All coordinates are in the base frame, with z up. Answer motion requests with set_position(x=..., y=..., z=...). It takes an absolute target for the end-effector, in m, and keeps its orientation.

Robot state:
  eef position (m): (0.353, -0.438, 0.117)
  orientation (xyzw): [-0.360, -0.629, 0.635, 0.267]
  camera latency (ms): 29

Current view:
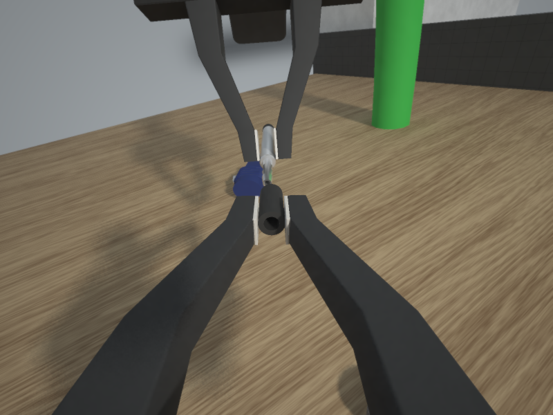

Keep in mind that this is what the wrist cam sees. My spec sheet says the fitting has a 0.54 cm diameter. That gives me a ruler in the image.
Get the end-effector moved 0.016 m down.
set_position(x=0.353, y=-0.438, z=0.101)
